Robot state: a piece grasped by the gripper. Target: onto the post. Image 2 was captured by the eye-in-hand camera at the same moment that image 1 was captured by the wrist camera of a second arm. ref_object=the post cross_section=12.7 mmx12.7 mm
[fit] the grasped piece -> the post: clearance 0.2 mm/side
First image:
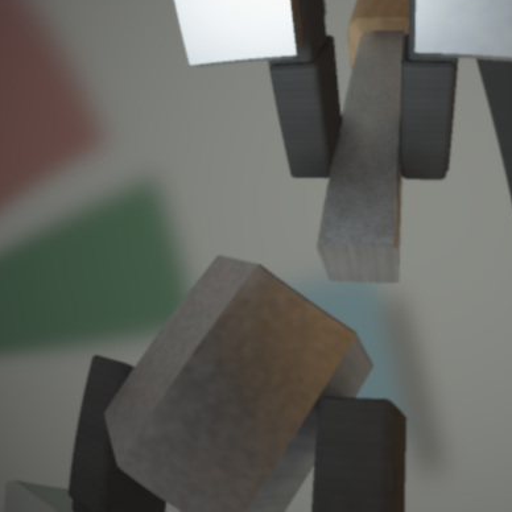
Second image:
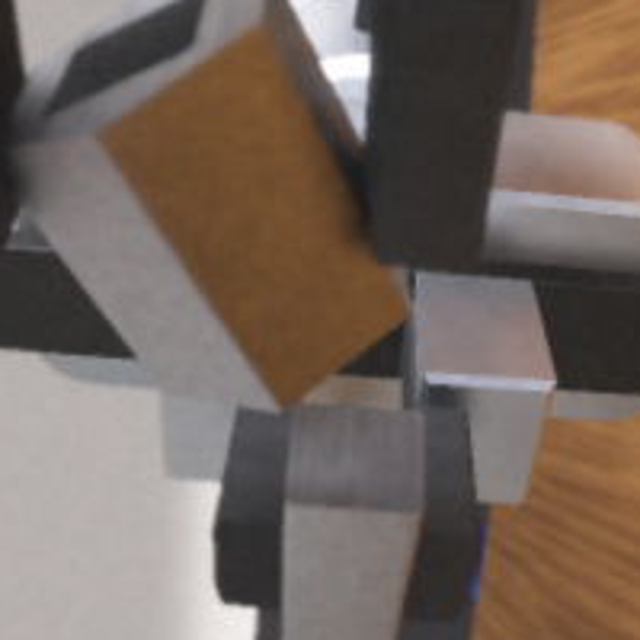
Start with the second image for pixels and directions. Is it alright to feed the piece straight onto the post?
No. Swing the piece's tail end 26.2 deg right, pivoting on its leading end. Roll it 4.5 deg clockwise, as seen from its tail end. Shift the piece 7.2 mm right and 7.4 mm closer to the camera. Then slide it straight on.
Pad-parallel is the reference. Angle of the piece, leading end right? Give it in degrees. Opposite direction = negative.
26.1
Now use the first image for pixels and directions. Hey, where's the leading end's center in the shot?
(295, 311)
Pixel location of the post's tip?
(360, 265)
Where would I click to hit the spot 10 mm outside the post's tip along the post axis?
(355, 322)
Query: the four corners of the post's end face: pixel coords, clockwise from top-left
(315, 245), (397, 247), (399, 283), (328, 280)
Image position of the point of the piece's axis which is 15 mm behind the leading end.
(236, 400)
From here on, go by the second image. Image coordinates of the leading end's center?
(287, 308)
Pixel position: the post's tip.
(356, 455)
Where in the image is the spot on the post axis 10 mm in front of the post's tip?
(364, 382)
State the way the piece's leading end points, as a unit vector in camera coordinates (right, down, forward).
[0.42, 0.68, 0.60]
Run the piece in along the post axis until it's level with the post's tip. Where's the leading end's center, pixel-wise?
(285, 393)
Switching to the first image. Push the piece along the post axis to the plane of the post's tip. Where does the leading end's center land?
(307, 241)
